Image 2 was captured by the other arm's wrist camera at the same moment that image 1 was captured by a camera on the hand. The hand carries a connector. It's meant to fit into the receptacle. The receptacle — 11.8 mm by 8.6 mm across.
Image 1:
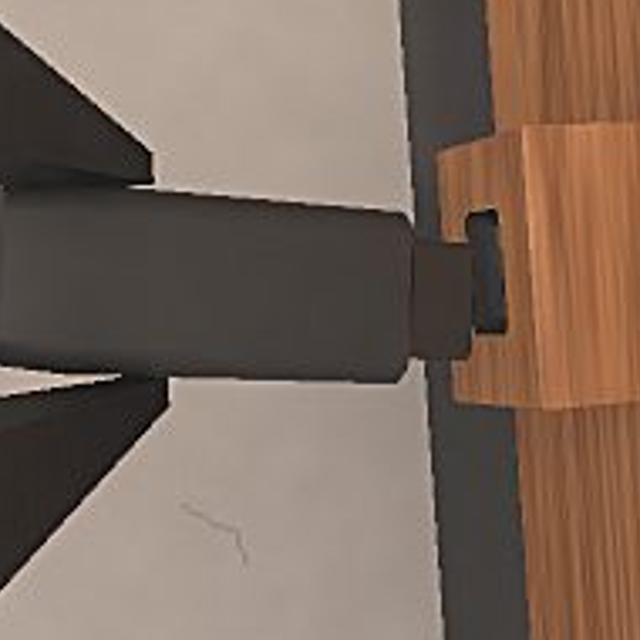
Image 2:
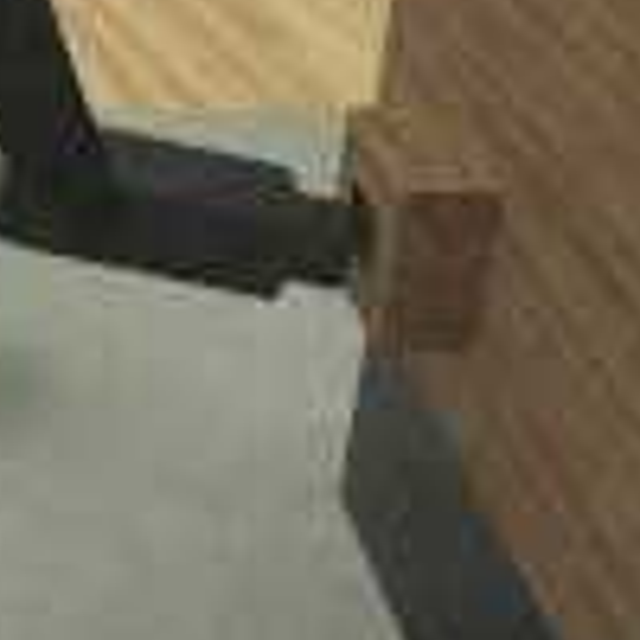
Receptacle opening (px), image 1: [485, 272]
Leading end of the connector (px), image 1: [453, 302]
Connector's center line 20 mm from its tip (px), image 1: [259, 290]
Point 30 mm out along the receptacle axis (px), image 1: [171, 293]
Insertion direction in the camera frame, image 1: [0.93, -0.07, 0.37]
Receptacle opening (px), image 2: [360, 225]
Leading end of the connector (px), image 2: [343, 246]
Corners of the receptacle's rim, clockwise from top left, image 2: [353, 175], [378, 216], [368, 277], [344, 234]
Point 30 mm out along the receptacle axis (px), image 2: [130, 221]
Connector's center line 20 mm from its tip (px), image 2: [191, 213]
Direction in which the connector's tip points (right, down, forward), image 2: [0.95, 0.23, 0.20]
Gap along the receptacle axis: 2.8 mm
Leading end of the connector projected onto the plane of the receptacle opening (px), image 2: [364, 246]
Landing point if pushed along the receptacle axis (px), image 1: [480, 300]

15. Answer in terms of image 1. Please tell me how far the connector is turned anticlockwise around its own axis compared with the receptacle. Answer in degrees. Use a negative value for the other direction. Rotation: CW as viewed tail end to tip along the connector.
-1

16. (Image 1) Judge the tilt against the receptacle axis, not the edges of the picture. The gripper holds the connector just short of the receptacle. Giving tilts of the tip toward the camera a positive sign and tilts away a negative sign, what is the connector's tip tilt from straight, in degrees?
-9°

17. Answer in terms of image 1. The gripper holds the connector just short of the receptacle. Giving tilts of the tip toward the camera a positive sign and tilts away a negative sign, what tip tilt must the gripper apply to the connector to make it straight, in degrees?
+9°

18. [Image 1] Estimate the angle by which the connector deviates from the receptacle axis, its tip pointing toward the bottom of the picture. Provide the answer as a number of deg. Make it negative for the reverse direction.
7

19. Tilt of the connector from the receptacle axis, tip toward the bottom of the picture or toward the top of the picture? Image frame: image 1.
Down
